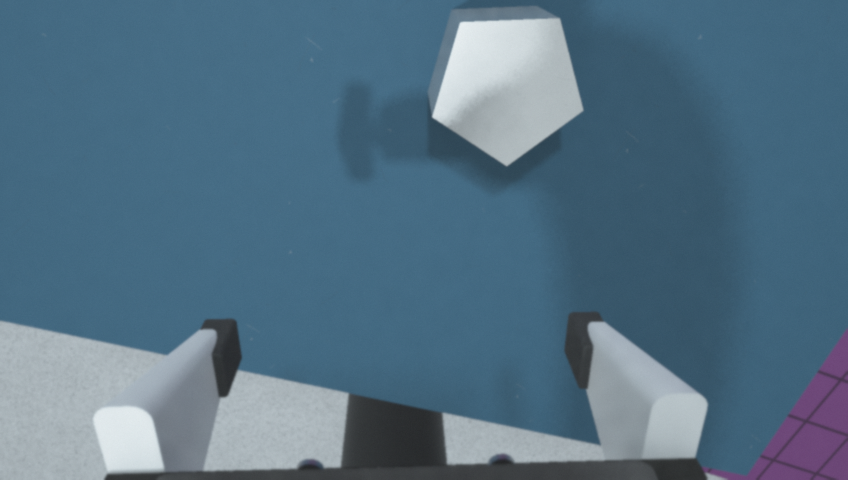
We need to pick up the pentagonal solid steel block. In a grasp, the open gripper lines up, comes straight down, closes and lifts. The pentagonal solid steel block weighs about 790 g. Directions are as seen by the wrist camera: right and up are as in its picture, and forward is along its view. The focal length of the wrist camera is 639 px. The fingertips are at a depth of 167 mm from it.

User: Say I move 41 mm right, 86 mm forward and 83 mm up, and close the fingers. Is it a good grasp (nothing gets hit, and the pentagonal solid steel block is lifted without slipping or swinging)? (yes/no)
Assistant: yes
